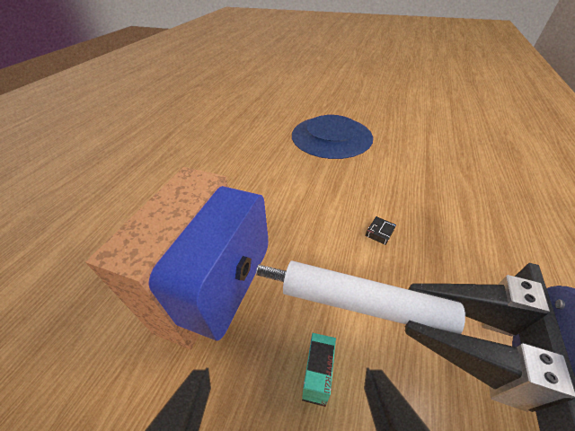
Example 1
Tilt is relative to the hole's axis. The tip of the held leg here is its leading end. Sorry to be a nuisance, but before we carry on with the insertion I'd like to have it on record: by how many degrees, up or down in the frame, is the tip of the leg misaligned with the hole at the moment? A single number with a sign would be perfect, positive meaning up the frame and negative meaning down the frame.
-2.9°

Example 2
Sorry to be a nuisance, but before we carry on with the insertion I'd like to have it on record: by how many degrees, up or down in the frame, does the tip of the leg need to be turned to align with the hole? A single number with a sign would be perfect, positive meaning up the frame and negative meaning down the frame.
+2.9°

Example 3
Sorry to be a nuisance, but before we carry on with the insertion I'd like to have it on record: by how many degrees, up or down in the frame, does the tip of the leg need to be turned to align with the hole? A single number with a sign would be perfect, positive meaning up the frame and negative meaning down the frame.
+2.9°

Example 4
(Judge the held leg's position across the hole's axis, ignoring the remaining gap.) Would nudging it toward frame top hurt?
Yes

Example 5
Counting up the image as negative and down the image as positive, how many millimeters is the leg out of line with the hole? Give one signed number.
-2 mm

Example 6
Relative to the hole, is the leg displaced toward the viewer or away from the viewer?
Toward the viewer

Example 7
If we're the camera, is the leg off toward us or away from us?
toward us

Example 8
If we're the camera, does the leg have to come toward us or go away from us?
away from us
